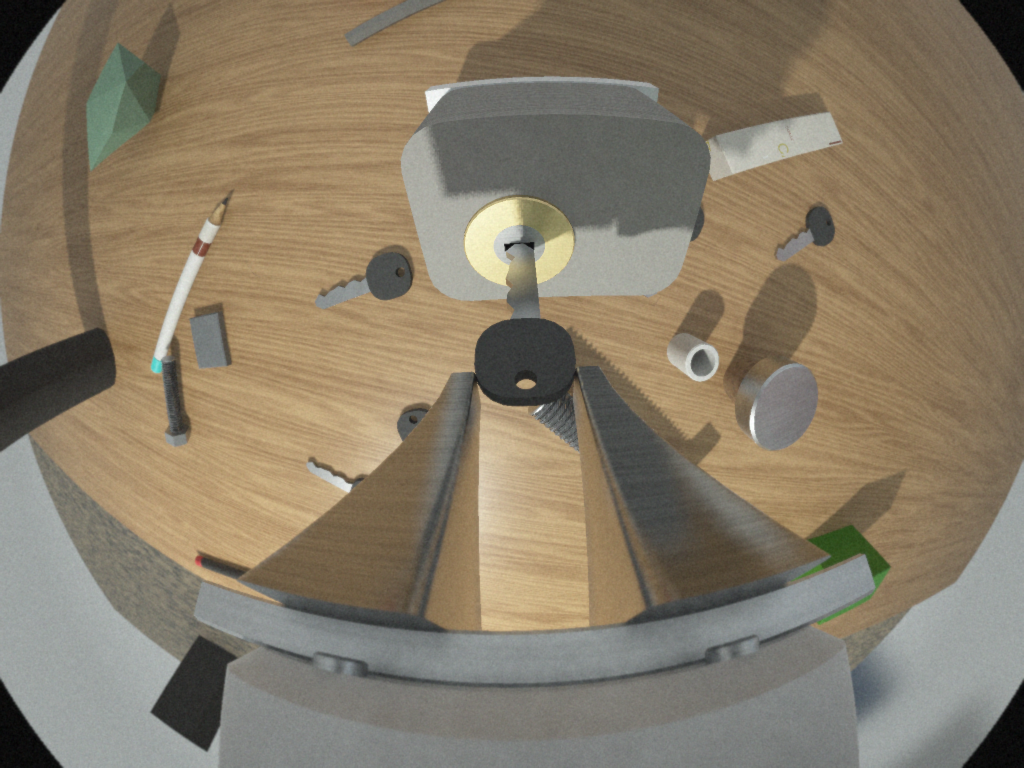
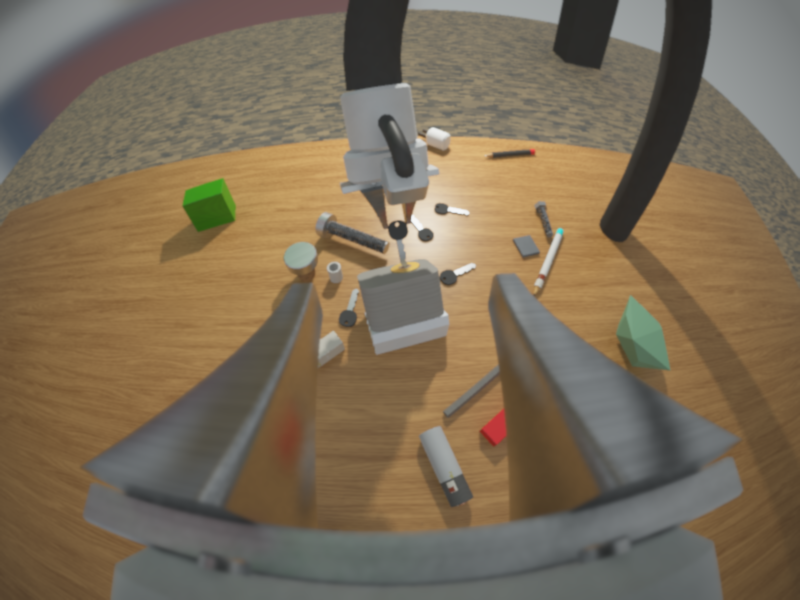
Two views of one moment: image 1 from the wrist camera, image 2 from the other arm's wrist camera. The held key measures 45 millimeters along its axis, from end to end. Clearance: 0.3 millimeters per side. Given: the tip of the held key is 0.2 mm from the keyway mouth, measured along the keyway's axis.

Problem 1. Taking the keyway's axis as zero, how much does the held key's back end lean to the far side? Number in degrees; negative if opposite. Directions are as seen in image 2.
0
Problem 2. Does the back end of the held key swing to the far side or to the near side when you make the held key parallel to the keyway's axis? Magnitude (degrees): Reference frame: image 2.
0°
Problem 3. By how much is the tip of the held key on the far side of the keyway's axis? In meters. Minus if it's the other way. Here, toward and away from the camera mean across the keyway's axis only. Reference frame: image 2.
0.0000
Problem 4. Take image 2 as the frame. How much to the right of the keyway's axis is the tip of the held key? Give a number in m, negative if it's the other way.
0.0000
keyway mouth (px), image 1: (519, 246)
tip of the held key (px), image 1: (519, 246)
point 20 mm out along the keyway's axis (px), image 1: (521, 299)
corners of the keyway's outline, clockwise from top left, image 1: (503, 243), (534, 241), (534, 249), (504, 251)
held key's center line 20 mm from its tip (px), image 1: (522, 300)
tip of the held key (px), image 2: (404, 266)
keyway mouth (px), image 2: (404, 266)
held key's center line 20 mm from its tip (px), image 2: (401, 246)
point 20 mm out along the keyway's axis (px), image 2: (401, 246)
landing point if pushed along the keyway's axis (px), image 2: (404, 266)
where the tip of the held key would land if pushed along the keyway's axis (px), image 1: (519, 246)
